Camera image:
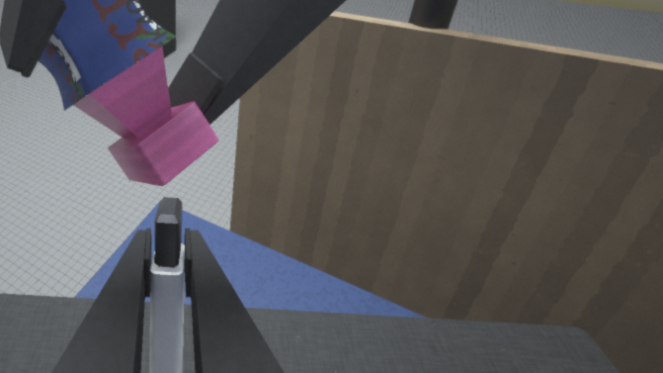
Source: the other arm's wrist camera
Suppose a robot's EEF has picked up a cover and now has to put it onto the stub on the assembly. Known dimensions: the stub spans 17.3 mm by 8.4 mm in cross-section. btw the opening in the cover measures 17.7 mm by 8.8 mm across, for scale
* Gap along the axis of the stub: 29.9 mm
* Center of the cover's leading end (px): x=171, y=161
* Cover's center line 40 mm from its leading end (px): x=81, y=26

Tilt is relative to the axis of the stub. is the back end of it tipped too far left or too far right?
left
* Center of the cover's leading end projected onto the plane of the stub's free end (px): x=169, y=270
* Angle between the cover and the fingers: 64°
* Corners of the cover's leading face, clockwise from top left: x=128, y=180, x=177, y=142, x=221, y=139, x=162, y=187

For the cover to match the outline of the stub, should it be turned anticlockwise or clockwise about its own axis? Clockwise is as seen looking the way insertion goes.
Clockwise

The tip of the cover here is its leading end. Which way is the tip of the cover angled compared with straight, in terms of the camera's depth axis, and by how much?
Toward the camera, 4°

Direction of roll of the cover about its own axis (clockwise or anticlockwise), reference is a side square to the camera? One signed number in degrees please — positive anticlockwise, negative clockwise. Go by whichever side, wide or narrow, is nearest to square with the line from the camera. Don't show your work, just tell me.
+17

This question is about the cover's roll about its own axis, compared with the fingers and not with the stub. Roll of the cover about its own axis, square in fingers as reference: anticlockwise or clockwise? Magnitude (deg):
Clockwise, 27°

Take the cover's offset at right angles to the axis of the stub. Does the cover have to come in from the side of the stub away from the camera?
No
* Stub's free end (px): x=169, y=205
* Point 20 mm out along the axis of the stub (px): x=170, y=150
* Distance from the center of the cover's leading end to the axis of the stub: 37.9 mm
